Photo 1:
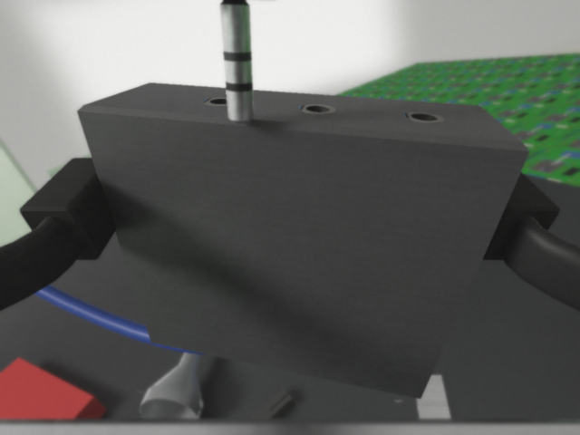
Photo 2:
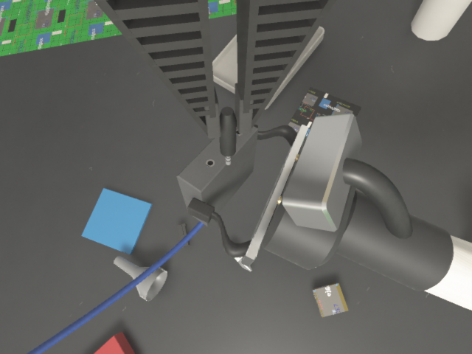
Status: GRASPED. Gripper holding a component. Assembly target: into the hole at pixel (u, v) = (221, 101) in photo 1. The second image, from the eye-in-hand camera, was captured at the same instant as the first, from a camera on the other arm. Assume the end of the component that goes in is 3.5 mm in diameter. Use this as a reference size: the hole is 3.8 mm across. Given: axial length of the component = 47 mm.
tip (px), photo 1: (241, 120)
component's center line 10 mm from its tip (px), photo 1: (236, 38)
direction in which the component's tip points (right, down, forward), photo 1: [-0.02, 0.85, 0.53]
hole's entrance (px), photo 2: (210, 163)
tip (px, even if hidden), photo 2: (228, 163)
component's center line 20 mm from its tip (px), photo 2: (227, 144)
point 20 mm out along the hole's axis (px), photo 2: (208, 144)
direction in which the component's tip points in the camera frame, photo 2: [-0.01, 0.52, 0.85]
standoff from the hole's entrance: 0 mm
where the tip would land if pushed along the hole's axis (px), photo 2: (228, 163)
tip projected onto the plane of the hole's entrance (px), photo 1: (241, 121)
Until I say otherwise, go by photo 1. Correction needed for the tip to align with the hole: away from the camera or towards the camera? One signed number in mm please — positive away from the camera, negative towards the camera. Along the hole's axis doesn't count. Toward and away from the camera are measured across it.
+11
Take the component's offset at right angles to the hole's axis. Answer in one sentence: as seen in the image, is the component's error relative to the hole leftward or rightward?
Its error is rightward.
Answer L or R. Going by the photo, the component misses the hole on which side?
R
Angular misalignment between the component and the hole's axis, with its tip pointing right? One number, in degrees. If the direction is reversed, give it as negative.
0
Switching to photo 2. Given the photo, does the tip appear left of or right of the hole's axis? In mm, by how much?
12 mm right
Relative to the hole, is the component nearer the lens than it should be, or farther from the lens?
Nearer
